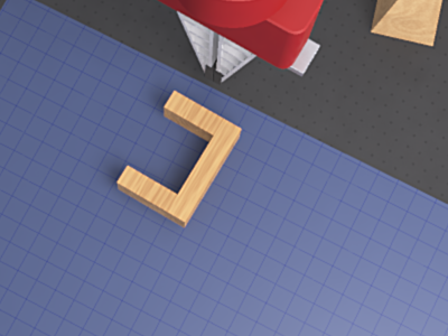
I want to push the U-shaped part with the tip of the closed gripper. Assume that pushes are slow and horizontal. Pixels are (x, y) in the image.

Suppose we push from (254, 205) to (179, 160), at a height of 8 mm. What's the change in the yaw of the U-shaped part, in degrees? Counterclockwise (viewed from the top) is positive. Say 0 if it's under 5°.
0

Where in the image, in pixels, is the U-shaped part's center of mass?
(187, 163)
